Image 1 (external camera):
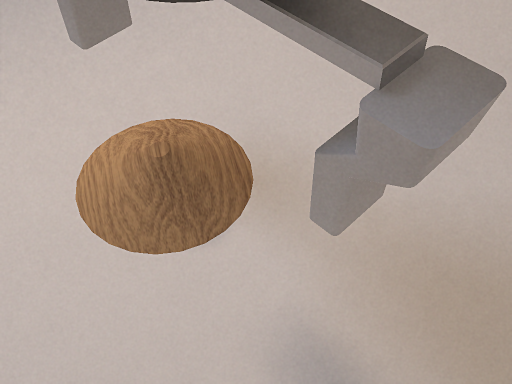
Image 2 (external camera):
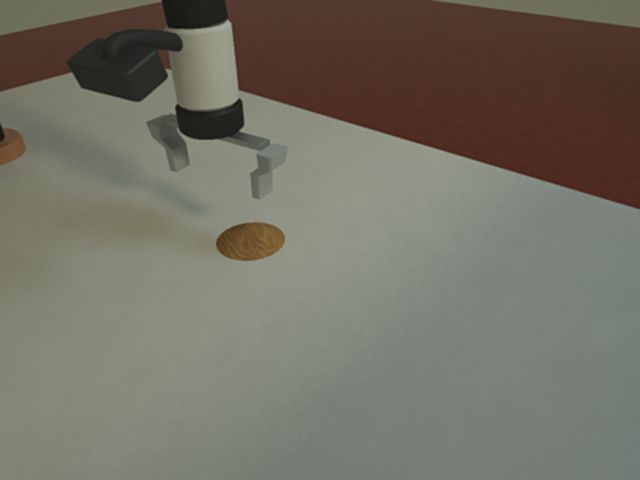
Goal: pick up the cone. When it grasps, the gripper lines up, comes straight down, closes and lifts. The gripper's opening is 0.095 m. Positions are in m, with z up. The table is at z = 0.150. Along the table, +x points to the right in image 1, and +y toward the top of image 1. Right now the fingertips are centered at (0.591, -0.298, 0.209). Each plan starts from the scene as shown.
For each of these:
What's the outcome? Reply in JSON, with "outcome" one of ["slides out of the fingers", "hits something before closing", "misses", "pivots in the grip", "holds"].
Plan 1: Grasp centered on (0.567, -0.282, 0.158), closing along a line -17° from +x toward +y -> {"outcome": "slides out of the fingers"}
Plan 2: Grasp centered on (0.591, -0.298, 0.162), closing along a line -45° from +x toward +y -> {"outcome": "slides out of the fingers"}
